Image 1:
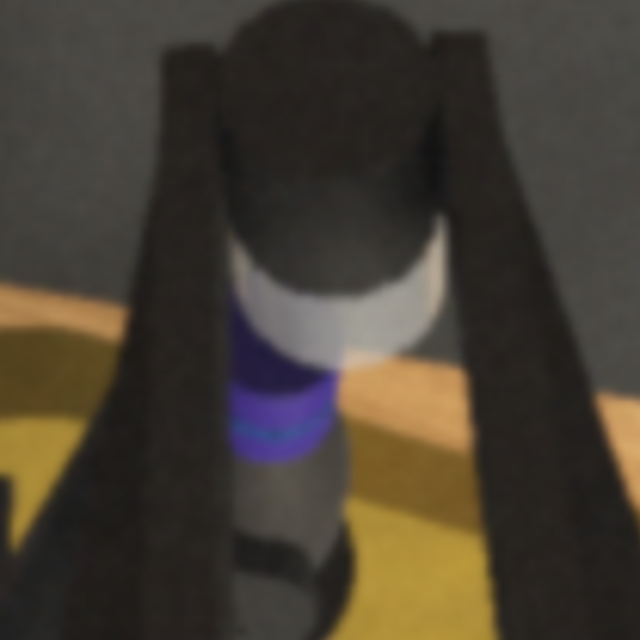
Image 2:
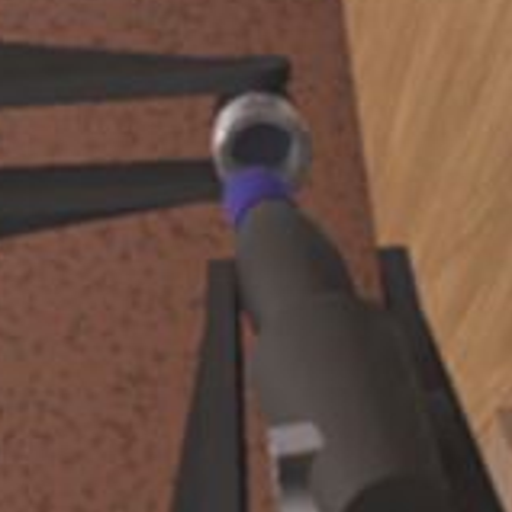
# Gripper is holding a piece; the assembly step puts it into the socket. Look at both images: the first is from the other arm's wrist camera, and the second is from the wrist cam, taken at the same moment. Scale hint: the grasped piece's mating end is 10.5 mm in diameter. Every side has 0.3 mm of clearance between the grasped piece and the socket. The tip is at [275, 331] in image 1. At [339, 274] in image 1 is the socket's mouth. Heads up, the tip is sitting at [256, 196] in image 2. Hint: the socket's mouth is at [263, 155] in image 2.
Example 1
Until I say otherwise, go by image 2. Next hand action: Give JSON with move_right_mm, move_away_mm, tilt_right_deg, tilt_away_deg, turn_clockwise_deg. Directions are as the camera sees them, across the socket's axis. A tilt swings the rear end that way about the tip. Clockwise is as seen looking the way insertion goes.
{"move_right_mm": 2.3, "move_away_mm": -4.9, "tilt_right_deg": -5, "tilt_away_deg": -6, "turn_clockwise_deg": 0}
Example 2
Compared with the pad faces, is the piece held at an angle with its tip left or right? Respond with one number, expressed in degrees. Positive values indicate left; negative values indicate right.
9
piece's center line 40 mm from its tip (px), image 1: [255, 524]
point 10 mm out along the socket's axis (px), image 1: [344, 344]
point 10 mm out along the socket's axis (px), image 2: [267, 174]
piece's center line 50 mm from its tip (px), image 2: [331, 373]
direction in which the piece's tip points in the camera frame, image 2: [-0.11, -0.21, 0.97]
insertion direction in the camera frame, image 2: [0.00, -0.12, 0.99]
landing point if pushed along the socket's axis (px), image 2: [255, 186]
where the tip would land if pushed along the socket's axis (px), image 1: [271, 299]
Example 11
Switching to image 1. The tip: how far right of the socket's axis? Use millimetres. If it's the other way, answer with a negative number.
-5.1
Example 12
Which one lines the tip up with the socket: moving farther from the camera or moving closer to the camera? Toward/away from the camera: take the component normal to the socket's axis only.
farther
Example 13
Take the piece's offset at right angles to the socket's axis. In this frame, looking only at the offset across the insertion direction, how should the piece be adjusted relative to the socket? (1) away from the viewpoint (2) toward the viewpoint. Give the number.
1
